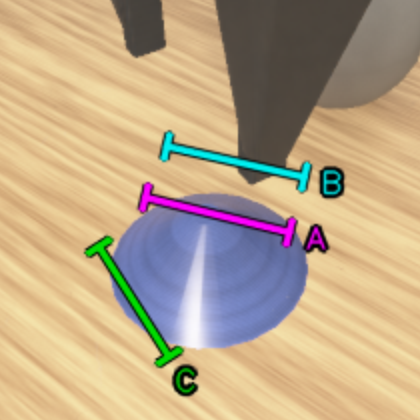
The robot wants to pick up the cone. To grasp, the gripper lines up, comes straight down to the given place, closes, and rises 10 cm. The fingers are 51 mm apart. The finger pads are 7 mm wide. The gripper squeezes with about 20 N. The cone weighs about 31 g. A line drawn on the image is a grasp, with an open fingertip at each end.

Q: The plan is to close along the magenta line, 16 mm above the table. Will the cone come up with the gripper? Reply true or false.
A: false
